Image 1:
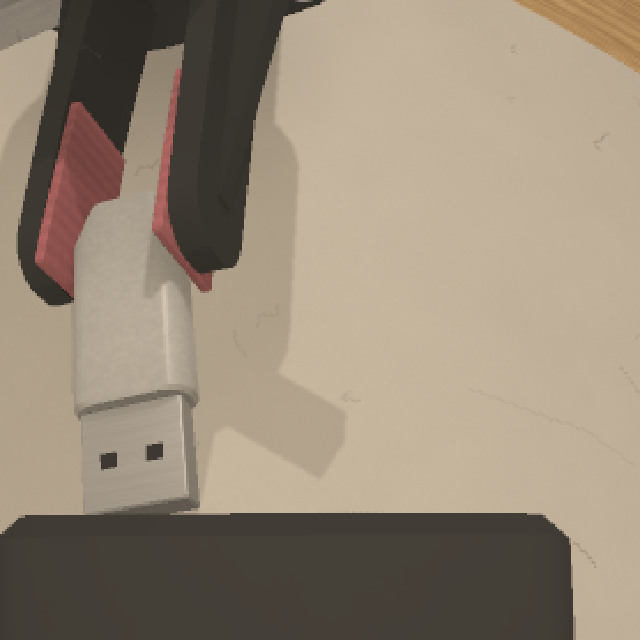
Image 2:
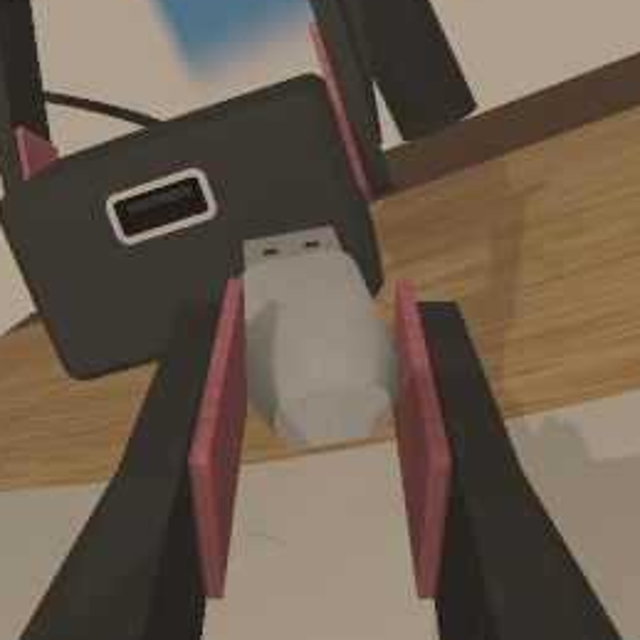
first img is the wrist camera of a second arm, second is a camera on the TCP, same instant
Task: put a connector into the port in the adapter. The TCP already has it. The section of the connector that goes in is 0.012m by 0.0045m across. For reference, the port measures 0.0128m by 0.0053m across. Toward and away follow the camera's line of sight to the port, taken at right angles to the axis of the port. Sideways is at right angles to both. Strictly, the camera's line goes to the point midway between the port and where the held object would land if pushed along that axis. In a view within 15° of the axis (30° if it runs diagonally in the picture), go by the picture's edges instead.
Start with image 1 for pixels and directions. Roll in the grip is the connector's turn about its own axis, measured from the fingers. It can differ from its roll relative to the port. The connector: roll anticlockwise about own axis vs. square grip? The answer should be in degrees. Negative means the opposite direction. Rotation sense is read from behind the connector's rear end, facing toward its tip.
8

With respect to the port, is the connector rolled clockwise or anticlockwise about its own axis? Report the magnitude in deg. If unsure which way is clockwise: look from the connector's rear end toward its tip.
Clockwise, 10°

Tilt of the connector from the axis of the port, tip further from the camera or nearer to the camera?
Nearer

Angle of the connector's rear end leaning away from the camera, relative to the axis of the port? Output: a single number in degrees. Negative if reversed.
6

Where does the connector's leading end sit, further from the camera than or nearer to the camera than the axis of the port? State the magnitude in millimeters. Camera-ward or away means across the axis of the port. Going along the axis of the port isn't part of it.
Further, 11.5 mm

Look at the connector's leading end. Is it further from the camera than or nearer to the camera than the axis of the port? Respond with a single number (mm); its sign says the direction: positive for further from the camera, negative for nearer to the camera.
11.5

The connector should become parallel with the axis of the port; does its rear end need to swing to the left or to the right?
Right

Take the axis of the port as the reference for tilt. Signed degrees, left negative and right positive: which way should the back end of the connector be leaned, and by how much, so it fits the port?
+6°
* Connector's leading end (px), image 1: (141, 512)
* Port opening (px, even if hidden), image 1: (287, 526)
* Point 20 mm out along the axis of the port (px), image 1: (286, 327)
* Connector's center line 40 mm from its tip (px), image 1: (129, 216)
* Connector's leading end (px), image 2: (290, 248)
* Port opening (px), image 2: (160, 207)
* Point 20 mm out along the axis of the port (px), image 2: (126, 253)
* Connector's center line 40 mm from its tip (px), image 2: (331, 409)
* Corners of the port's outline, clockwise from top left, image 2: (111, 203), (196, 174), (210, 210), (125, 238)
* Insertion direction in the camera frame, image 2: [-0.02, -0.24, 0.97]
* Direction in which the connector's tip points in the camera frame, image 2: [-0.15, -0.29, 0.94]
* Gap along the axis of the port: 3.4 mm
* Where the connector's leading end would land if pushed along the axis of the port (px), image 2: (291, 240)
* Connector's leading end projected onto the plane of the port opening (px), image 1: (141, 544)
